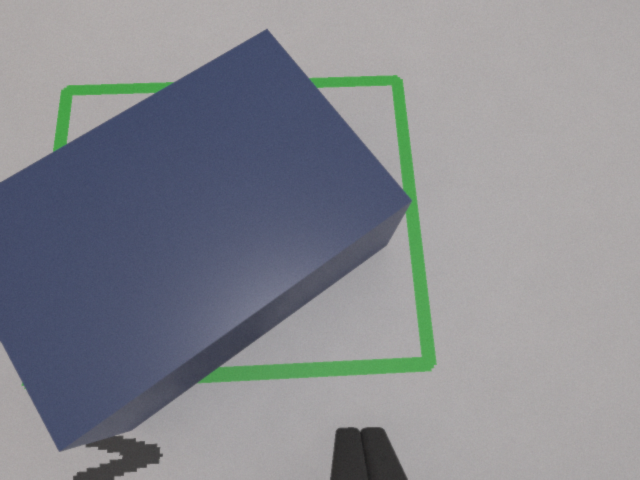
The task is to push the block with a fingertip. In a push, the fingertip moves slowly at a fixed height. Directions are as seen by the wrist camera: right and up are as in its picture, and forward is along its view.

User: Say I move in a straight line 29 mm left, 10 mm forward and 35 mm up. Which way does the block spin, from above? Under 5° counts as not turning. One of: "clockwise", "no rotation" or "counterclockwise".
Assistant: no rotation

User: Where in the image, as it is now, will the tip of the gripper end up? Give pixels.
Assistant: [240, 290]

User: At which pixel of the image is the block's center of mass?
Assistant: [197, 234]

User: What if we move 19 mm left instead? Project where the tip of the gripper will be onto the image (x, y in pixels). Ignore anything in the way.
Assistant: [277, 444]

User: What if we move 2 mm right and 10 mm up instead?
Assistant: [367, 400]
